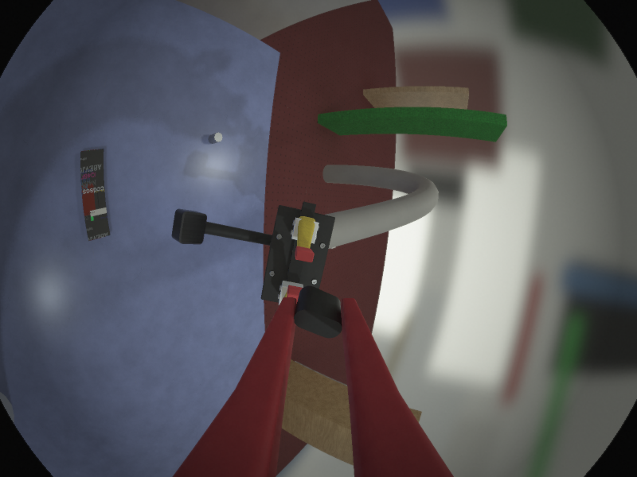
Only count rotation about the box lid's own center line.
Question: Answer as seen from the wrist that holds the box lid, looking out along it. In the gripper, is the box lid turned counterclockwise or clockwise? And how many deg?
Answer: clockwise, 26°

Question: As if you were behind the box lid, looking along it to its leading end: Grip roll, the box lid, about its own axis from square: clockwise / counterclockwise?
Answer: clockwise

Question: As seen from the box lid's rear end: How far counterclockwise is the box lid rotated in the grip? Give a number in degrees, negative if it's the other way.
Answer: -26

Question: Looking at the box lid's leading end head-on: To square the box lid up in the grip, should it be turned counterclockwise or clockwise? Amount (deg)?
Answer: clockwise, 26°
